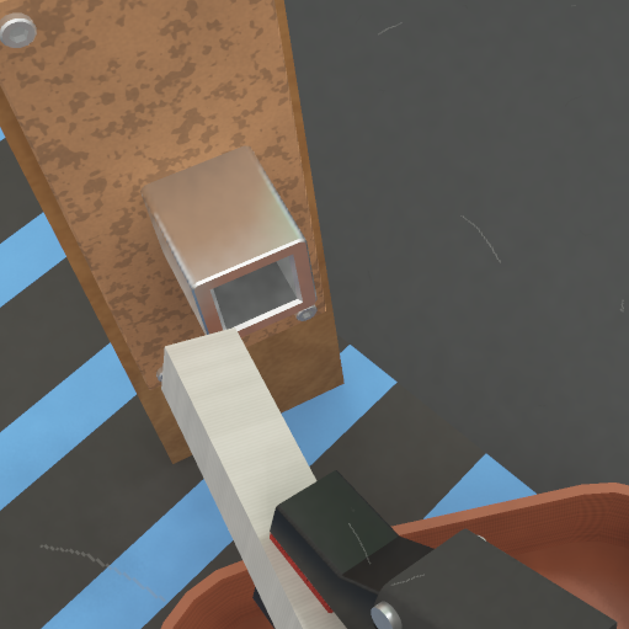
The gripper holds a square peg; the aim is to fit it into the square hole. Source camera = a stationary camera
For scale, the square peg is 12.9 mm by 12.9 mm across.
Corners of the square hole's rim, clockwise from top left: (214, 290), (290, 257), (299, 301), (228, 333)

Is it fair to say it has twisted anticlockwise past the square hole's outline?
No
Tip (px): (197, 358)
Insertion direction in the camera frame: [-0.49, -0.76, 0.43]
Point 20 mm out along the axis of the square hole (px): (304, 379)
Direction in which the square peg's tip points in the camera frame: [-0.49, -0.76, 0.43]
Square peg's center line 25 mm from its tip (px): (254, 471)

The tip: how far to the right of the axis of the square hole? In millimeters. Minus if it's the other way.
-14.7
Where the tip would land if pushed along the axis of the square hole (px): (183, 329)

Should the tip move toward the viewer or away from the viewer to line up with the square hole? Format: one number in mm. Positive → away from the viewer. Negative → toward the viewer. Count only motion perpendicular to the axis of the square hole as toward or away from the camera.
1.2

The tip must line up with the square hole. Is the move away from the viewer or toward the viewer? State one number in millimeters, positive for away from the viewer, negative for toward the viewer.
1.2
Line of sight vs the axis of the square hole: 56.8°
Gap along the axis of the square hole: 6.8 mm
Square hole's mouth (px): (258, 296)
